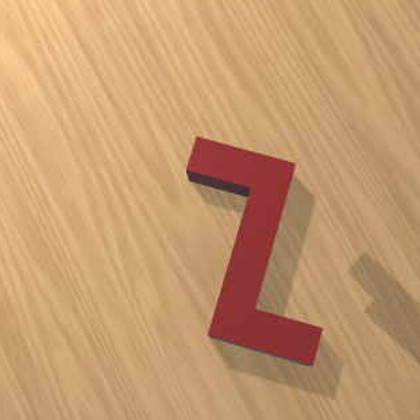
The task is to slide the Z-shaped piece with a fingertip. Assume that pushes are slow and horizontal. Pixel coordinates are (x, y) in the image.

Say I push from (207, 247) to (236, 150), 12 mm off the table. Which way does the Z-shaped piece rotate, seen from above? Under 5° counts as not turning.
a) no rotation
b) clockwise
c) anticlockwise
b
